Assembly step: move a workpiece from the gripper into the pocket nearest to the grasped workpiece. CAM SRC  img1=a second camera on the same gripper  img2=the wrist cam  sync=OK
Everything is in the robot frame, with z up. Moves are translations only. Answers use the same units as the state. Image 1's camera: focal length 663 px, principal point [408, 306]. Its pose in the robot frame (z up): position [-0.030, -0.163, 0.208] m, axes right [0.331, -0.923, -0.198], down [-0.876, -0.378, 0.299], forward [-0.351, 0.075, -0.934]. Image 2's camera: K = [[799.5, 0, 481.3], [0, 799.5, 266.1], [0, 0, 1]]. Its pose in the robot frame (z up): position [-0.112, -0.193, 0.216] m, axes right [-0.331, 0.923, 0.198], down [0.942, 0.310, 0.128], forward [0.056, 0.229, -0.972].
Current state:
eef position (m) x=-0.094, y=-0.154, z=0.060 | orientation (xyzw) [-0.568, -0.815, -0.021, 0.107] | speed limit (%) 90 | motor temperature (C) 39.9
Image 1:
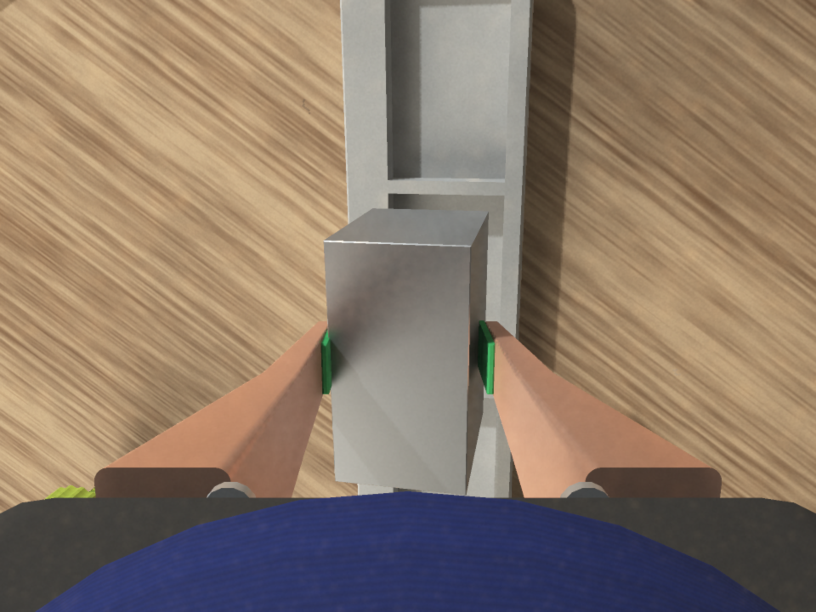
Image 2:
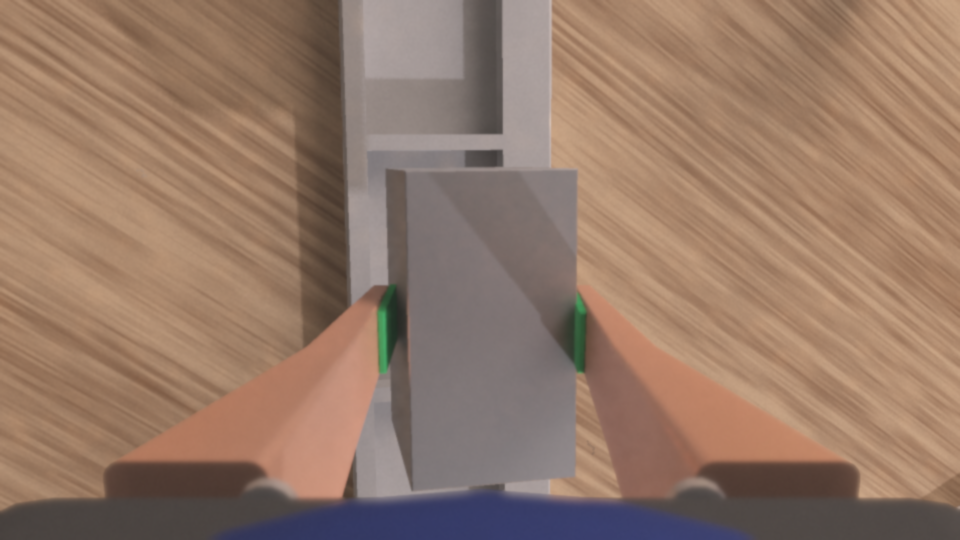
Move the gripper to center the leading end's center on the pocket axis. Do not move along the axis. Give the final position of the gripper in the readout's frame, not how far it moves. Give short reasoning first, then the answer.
Now at x=-0.094, y=-0.154, z=0.060
Move by x=-0.002, y=-0.001, z=0.000
x: -0.094 - 0.002 = -0.096
y: -0.154 - 0.001 = -0.155
z: 0.060 + 0.000 = 0.060
Final answer: x=-0.096, y=-0.155, z=0.060
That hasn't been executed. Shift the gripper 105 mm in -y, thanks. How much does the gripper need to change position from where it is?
x=0.000, y=-0.105, z=0.000
